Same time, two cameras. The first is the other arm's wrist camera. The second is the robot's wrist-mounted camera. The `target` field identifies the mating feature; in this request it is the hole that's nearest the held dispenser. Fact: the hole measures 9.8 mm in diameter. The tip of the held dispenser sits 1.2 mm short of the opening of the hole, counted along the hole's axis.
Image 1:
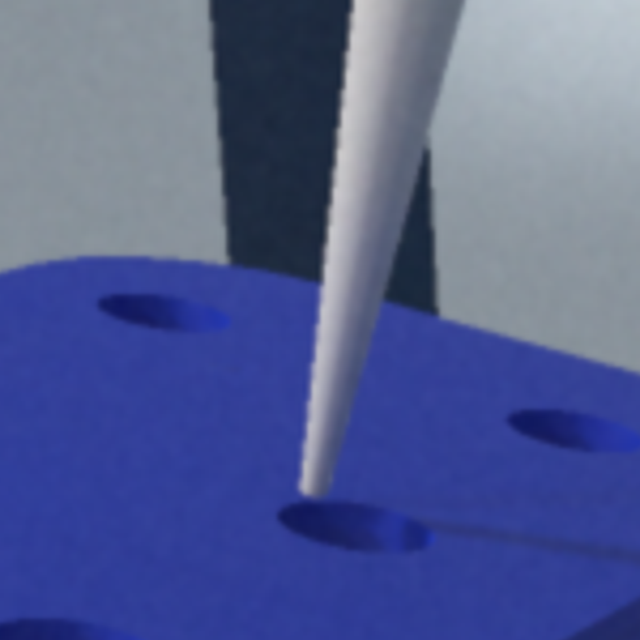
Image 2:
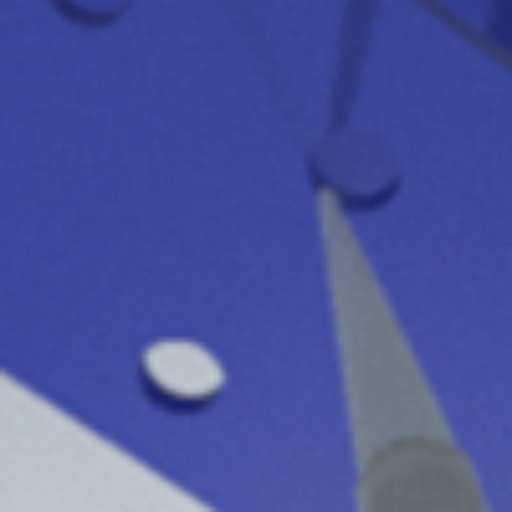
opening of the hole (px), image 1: (356, 526)
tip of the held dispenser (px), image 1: (314, 489)
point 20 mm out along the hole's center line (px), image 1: (404, 205)
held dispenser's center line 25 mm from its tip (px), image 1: (385, 121)
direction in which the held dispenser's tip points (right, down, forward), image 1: [-0.19, 0.76, 0.62]
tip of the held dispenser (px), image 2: (326, 195)
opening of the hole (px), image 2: (354, 171)
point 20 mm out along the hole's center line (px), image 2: (332, 262)
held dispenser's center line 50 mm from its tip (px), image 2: (411, 472)
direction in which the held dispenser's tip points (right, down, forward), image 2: [-0.08, -0.55, 0.83]
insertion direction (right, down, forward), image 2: [0.17, -0.54, 0.82]
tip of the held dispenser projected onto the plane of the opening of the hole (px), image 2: (327, 190)
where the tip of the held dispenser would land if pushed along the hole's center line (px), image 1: (312, 508)
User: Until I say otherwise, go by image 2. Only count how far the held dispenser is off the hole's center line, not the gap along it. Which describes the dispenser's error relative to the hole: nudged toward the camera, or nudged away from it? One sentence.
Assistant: It's nudged away from the camera.
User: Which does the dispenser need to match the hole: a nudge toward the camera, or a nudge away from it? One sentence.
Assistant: It needs a nudge toward the camera.
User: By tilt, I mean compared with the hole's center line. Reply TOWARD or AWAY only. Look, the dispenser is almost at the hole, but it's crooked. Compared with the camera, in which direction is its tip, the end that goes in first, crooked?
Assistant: AWAY
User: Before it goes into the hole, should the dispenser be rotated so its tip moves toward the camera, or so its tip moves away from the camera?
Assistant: It should be rotated so its tip moves toward the camera.
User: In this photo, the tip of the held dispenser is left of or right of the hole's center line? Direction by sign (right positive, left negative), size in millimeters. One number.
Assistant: -2
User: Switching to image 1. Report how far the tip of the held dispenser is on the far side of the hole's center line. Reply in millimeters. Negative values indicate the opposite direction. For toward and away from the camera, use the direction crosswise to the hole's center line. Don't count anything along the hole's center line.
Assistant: 2
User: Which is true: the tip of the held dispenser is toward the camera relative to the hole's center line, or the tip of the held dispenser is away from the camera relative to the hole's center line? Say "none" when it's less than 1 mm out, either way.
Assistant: away
